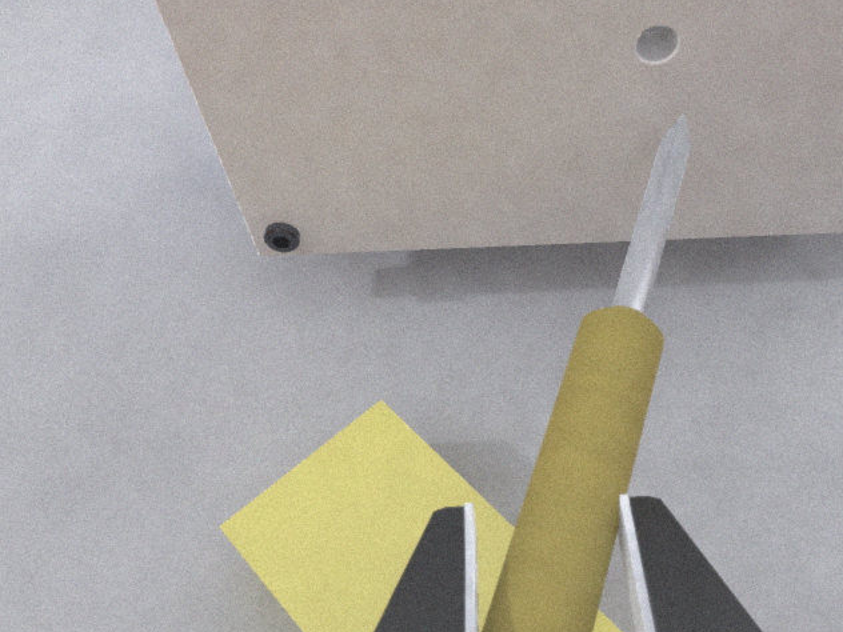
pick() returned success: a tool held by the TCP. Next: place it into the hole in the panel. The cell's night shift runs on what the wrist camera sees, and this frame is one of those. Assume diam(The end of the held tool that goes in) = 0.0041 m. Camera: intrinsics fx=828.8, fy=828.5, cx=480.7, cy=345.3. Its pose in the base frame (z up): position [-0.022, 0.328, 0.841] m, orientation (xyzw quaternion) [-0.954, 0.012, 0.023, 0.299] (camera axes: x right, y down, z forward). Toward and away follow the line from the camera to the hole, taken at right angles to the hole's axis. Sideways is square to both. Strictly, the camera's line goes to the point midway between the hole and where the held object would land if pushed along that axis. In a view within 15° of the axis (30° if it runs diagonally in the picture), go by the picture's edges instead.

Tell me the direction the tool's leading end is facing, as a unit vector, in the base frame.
[0.32, 0.95, 0.01]

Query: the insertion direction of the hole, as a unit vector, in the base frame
[0.00, 1.00, 0.00]

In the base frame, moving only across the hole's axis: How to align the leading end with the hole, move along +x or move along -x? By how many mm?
4.6 mm -x

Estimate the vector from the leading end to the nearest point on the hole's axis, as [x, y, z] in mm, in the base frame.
[-4.6, 0.0, 10.1]

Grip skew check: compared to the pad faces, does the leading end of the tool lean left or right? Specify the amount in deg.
20° right

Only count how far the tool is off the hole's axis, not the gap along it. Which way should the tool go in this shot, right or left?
It should go left.

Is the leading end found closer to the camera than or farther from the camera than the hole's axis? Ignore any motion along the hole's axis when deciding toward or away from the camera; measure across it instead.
Farther

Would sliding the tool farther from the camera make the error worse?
Yes

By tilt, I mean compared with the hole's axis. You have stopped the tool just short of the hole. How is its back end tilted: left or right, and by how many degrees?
Left, 18°

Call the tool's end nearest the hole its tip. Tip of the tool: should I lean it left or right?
Left.

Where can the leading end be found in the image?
(683, 115)

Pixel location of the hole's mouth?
(657, 45)

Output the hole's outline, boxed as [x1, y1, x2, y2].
[636, 27, 678, 62]

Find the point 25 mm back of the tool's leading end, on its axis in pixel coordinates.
(645, 249)

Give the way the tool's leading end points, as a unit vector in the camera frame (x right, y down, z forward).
[0.31, -0.79, 0.52]

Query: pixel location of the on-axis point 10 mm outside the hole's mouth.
(667, 95)

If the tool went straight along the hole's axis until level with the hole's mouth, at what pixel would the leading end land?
(681, 106)
